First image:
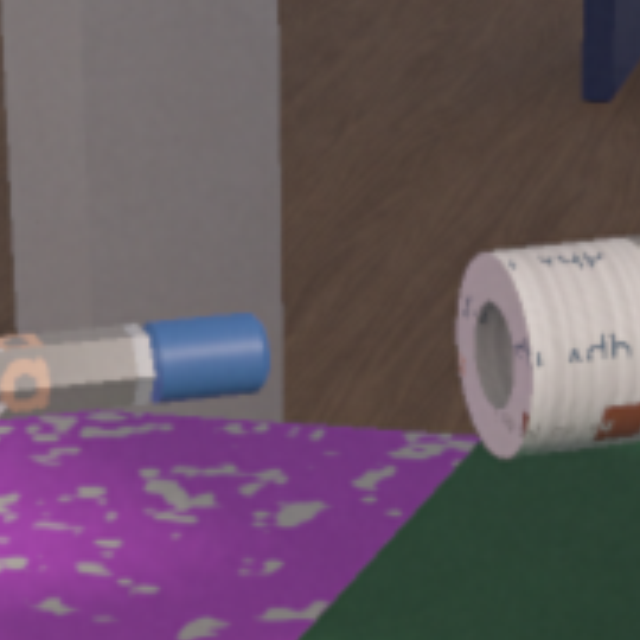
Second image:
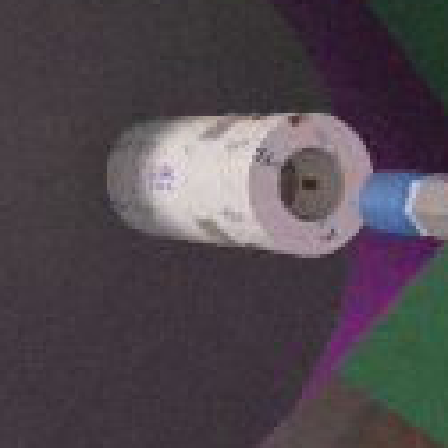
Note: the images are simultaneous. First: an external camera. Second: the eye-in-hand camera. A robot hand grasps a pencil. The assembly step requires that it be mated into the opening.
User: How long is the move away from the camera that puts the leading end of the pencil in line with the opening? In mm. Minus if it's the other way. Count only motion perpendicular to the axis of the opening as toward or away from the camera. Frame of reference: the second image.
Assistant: 3.8
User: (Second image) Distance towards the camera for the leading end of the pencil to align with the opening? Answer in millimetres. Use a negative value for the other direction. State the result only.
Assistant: -3.8
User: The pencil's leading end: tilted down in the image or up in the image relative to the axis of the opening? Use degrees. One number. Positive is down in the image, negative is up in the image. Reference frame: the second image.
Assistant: -0.5
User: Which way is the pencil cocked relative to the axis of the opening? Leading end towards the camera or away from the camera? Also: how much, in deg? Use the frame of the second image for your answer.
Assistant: 0.4° away
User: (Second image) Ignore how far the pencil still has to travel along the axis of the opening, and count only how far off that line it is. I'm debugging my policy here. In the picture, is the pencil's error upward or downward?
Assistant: Downward
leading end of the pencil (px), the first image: (260, 352)
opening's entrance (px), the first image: (494, 355)
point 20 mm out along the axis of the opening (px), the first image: (333, 374)
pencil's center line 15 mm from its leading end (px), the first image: (134, 364)
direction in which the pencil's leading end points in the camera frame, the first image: [0.96, -0.12, 0.25]
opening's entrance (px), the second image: (311, 184)
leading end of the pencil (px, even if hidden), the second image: (381, 200)
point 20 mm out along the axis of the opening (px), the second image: (372, 187)
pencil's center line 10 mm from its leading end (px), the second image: (416, 203)
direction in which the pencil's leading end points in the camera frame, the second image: [-0.63, -0.05, 0.77]
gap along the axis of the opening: 29.2 mm
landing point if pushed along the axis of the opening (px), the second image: (291, 195)
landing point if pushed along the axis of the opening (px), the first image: (498, 325)
